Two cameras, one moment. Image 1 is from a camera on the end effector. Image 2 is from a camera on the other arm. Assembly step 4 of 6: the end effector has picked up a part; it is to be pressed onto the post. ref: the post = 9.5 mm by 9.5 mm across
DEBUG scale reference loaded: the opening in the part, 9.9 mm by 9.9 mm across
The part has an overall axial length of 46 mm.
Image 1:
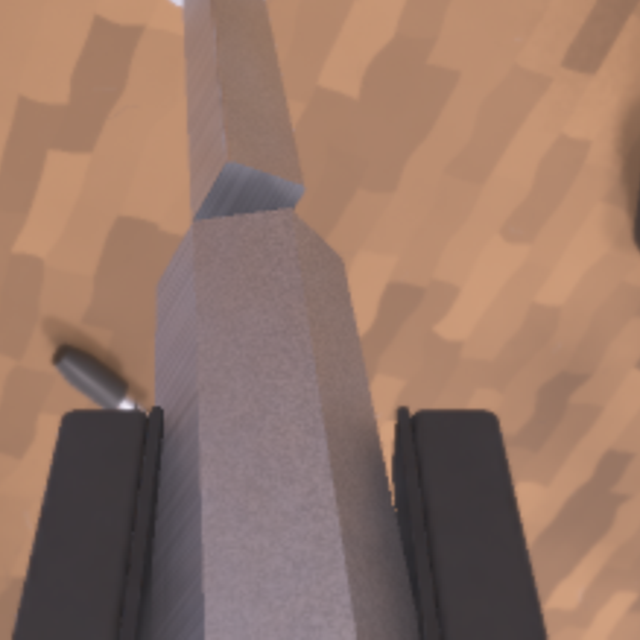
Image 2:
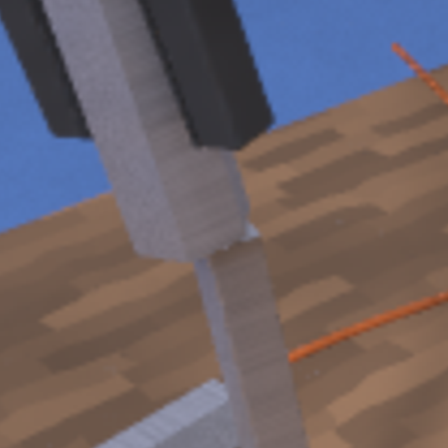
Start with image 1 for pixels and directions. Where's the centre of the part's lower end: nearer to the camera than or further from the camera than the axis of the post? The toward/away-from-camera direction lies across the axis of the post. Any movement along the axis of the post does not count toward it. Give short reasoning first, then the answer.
Image 1: leading end at [250, 270], post at [248, 206]
Image 2: leading end at [194, 230], post at [222, 232]
Let g be the gap along the axis, d the offset away from image 1's camera, and s the offset to the right in image 1
s ≈ -0.6 mm
In image 1 it looks 6.5 mm out along the axis: 0.66 g + 0.75 d = 6.5
In image 2 it looks 1.2 mm out along the axis: 0.89 g - 0.34 d - 0.29 s = 1.2
Solving: g = 3.3 mm, d = 5.7 mm
So: Further
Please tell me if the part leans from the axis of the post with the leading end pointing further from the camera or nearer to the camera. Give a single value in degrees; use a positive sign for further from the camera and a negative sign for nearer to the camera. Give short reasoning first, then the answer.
If it were straight, the part would be seen about 45° from end-on
It's seen about 49° from end-on
Its back end leans 49 - 45 = 4° further from the camera, so its leading end points nearer to the camera
So: -4
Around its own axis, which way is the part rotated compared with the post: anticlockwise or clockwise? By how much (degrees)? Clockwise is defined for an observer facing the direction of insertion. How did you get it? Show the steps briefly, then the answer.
Across its leading end, its midline runs from [174, 251] to [322, 288]
Matched to the post, that would run from [175, 249] to [320, 289]
So it's rolled about 2° anticlockwise
So: 2° anticlockwise
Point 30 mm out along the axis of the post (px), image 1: [280, 468]
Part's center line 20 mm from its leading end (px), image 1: [267, 452]
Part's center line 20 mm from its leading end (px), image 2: [155, 114]
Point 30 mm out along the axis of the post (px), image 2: [178, 52]
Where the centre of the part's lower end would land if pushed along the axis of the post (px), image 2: [199, 249]
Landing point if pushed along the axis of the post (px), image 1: [247, 247]
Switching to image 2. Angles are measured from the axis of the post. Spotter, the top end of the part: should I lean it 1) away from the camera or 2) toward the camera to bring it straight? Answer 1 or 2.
1
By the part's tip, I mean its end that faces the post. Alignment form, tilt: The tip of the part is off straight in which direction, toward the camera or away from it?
The tip is off straight by 3° away from the camera.
